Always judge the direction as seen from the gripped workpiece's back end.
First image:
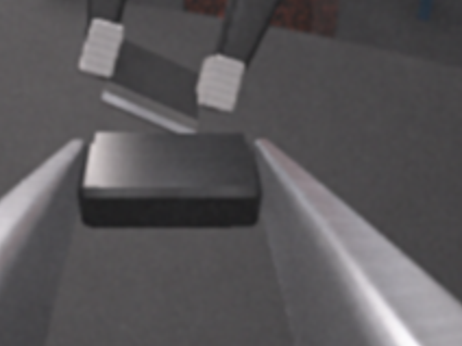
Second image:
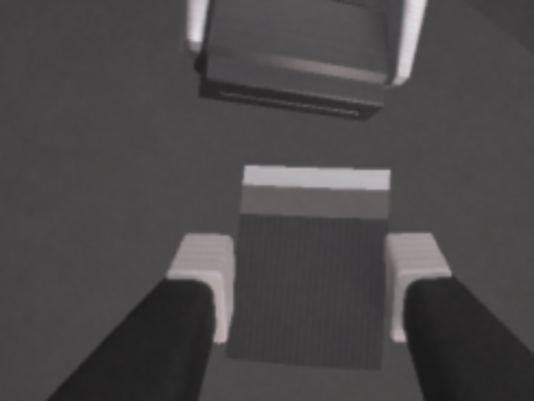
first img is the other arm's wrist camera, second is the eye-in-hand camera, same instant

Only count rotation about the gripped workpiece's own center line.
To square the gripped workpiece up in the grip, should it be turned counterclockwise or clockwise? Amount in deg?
7° clockwise
